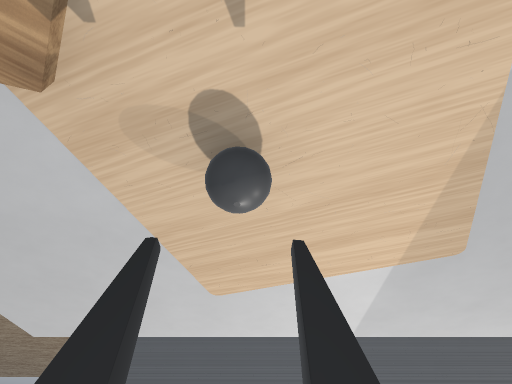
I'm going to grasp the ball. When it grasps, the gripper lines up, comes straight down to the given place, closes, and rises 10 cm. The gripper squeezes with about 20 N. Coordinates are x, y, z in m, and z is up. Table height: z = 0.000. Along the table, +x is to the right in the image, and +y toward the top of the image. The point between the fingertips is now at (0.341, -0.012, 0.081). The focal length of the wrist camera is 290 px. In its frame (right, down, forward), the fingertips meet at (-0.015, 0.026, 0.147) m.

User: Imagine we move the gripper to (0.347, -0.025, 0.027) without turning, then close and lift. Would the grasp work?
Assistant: Yes.

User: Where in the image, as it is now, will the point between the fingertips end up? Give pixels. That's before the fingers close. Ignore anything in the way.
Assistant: (241, 189)
